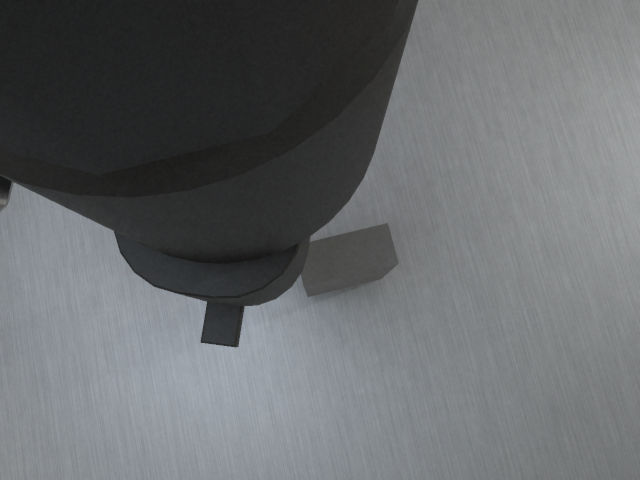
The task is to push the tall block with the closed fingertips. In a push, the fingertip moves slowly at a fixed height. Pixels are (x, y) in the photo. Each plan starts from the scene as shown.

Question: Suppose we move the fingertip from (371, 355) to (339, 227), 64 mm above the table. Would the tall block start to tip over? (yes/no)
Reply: yes

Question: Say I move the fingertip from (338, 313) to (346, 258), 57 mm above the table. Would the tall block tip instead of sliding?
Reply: Yes
